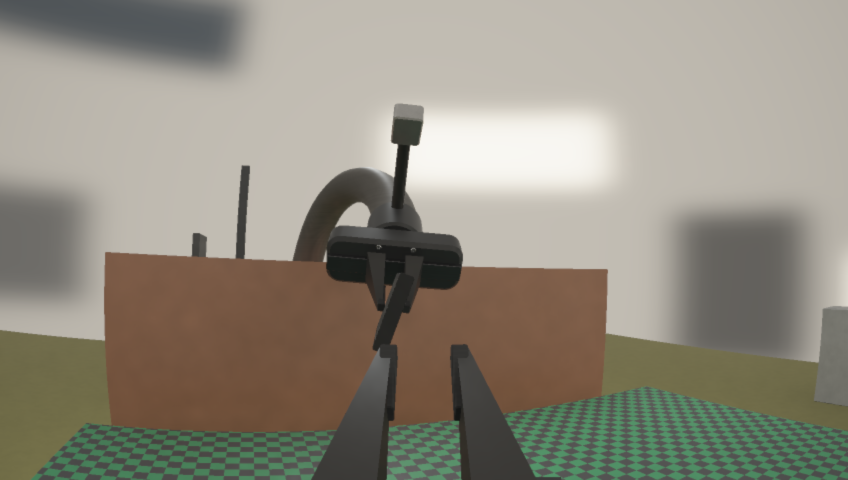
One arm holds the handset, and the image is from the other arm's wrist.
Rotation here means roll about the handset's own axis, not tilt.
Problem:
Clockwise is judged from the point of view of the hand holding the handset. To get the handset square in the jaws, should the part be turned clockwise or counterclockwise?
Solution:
Clockwise
